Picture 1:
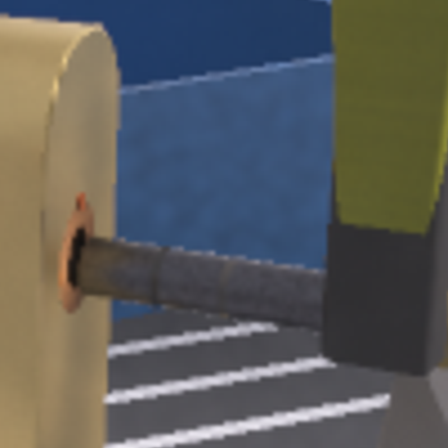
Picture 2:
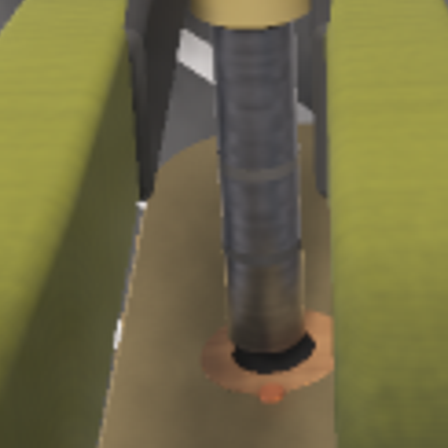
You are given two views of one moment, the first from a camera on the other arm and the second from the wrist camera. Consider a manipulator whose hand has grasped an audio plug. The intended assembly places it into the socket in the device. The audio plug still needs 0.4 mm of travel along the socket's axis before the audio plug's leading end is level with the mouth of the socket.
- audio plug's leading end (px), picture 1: [81, 264]
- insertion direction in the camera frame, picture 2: [0.13, 0.93, 0.35]
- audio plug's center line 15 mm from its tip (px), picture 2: [259, 179]

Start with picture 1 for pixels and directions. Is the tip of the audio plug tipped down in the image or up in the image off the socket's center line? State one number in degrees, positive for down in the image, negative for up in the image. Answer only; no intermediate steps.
-1
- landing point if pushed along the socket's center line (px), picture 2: [267, 344]
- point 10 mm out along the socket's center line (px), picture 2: [256, 243]
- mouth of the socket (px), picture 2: [273, 349]

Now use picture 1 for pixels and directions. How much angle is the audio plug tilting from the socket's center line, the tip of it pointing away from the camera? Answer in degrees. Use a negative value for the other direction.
6
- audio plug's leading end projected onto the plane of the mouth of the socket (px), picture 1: [78, 263]
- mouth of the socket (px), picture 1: [77, 257]
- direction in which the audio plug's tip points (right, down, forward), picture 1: [-0.89, -0.17, 0.43]
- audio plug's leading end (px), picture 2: [266, 340]

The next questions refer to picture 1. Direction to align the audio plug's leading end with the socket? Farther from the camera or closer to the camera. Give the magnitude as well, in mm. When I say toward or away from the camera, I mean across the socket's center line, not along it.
0.8 mm closer

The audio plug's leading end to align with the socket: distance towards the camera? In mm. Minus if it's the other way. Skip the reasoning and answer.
0.8
